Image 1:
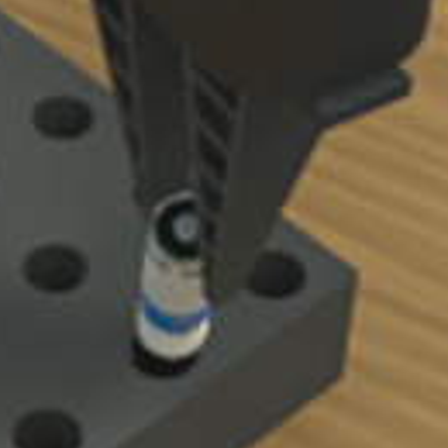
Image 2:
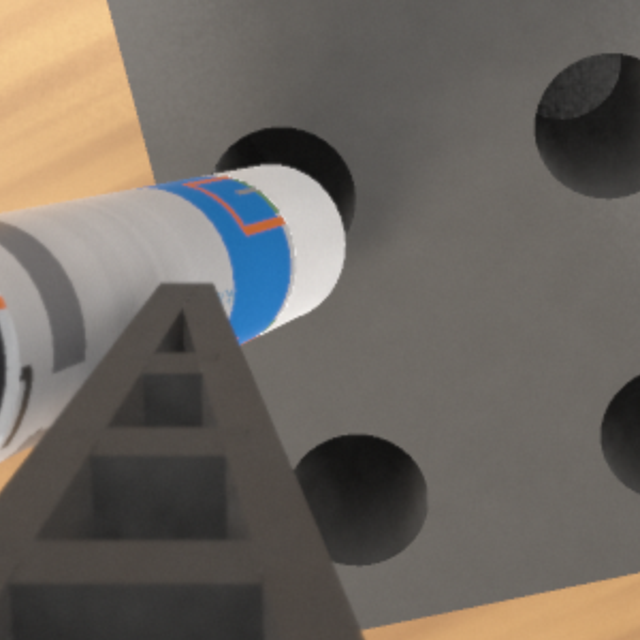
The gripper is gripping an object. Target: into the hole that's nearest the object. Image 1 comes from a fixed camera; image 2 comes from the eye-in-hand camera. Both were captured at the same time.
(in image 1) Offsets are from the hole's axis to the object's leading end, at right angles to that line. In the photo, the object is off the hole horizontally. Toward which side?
The right side
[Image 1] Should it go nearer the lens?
Yes
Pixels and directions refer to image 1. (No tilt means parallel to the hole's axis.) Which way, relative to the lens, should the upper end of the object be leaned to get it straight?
Away from the lens
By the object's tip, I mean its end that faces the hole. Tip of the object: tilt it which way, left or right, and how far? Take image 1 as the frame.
2° to the right
